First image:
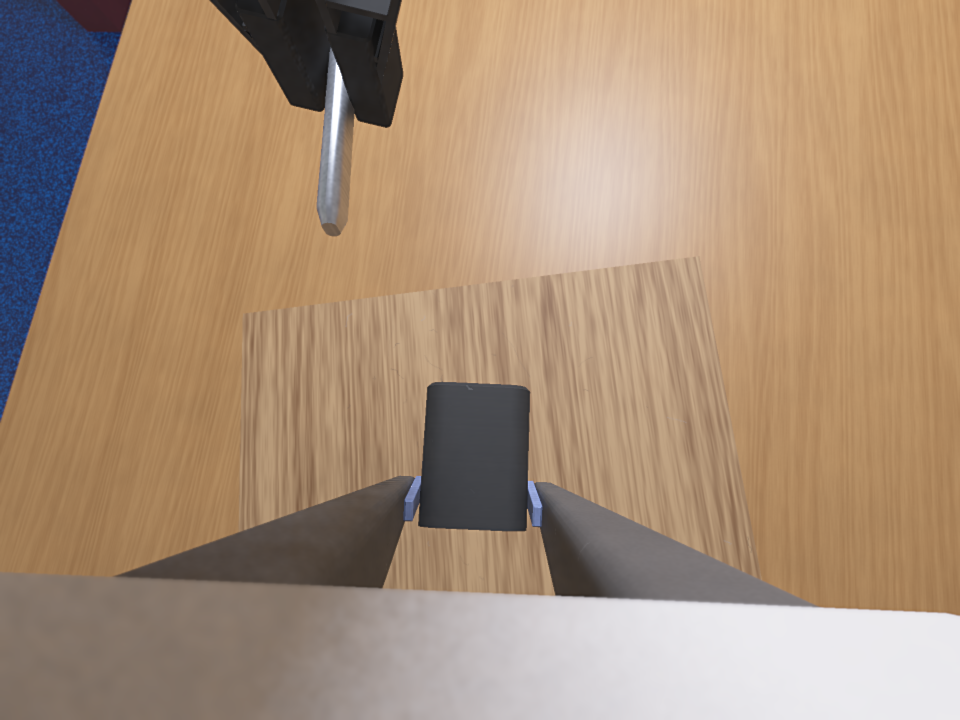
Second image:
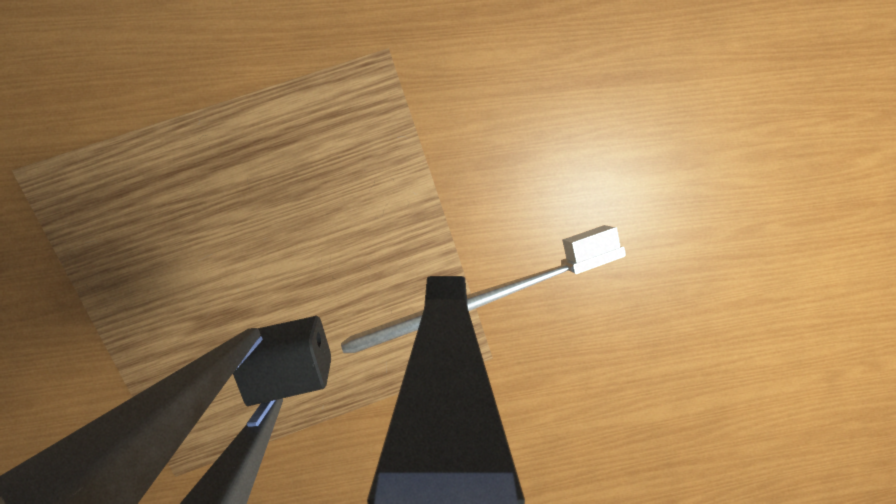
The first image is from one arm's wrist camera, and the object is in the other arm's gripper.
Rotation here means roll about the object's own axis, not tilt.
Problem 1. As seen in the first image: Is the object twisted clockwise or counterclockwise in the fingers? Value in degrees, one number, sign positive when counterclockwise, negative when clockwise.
12
